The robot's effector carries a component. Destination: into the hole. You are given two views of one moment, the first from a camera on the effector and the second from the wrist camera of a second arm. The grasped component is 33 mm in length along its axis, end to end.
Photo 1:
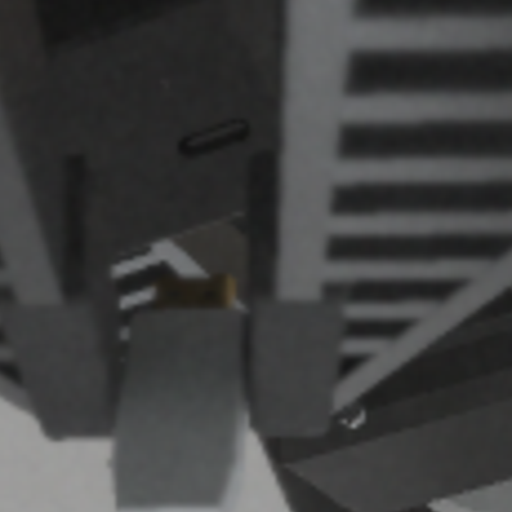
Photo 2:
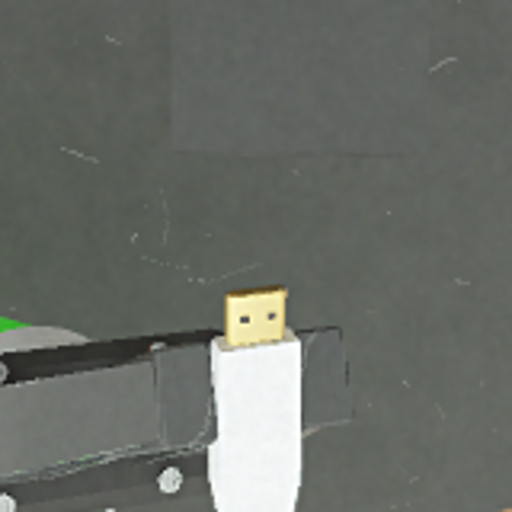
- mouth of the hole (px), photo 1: [214, 138]
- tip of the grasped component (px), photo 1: [195, 283]
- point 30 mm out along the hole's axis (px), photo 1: [196, 313]
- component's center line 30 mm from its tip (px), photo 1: [174, 497]
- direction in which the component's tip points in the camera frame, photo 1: [0.04, -0.66, 0.75]
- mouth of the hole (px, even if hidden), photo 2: [241, 132]
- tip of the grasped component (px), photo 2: [255, 290]
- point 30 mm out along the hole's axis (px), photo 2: [241, 343]
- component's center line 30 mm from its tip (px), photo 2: [255, 499]
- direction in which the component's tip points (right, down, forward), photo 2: [0.01, -0.99, -0.12]
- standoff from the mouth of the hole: 21.0 mm
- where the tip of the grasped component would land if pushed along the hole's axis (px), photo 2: [256, 139]
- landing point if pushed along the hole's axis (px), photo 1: [208, 164]
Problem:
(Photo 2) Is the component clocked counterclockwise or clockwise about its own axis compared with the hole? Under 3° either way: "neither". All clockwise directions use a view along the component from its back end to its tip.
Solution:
clockwise
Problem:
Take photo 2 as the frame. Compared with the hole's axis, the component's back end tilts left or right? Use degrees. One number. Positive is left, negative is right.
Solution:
0
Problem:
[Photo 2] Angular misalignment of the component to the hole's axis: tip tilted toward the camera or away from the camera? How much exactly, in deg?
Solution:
away, 1°
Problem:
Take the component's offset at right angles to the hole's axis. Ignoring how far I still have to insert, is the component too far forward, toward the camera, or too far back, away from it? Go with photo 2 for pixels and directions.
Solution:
It's too far forward.
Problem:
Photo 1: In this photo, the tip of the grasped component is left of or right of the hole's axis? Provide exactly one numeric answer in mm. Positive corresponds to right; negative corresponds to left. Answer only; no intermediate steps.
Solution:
-0.4
